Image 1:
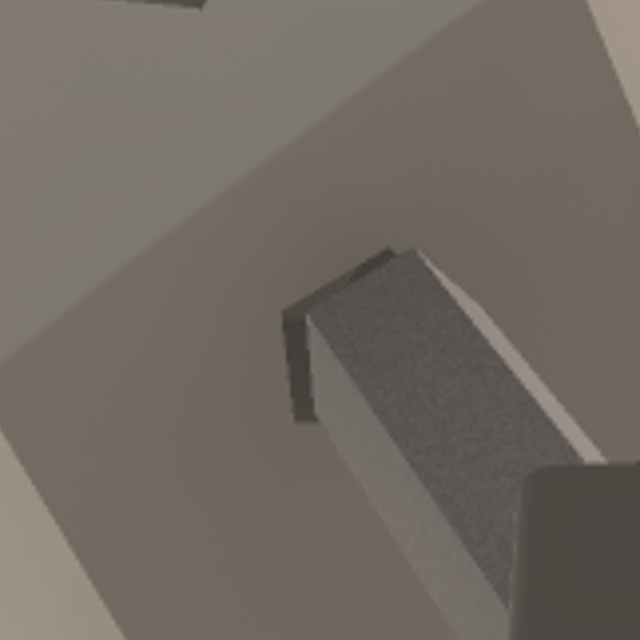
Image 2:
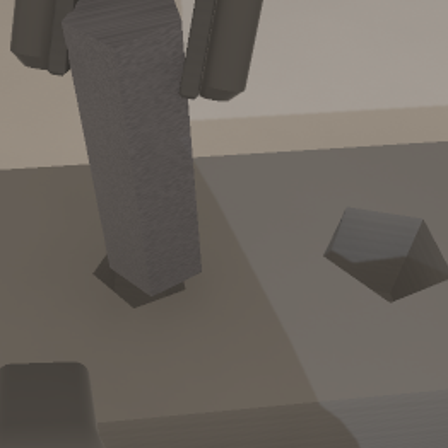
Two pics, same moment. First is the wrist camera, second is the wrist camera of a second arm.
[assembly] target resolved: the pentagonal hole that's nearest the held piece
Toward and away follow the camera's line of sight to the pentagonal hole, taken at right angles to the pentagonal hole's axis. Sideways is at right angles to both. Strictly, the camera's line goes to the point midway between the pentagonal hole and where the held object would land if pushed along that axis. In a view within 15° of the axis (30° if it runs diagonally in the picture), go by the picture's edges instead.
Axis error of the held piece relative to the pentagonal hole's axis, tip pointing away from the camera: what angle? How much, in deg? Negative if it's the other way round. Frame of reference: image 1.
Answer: -10

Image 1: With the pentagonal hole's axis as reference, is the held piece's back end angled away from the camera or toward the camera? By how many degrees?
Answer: Away, 10°

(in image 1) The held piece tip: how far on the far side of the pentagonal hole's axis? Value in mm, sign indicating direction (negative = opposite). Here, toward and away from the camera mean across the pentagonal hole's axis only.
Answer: -2
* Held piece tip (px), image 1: (388, 337)
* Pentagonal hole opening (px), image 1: (368, 344)
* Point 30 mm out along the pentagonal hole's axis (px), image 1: (512, 522)
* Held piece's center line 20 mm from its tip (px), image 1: (498, 488)
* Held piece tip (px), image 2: (157, 258)
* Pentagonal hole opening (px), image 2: (141, 270)
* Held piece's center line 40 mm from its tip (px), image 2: (131, 70)
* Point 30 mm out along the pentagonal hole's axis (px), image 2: (157, 138)
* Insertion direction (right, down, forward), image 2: [-0.03, 0.70, 0.71]
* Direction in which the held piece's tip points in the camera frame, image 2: [0.14, 0.68, 0.72]
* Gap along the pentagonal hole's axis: 4 mm
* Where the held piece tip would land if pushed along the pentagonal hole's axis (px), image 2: (154, 274)
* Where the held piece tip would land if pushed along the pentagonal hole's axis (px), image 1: (370, 316)
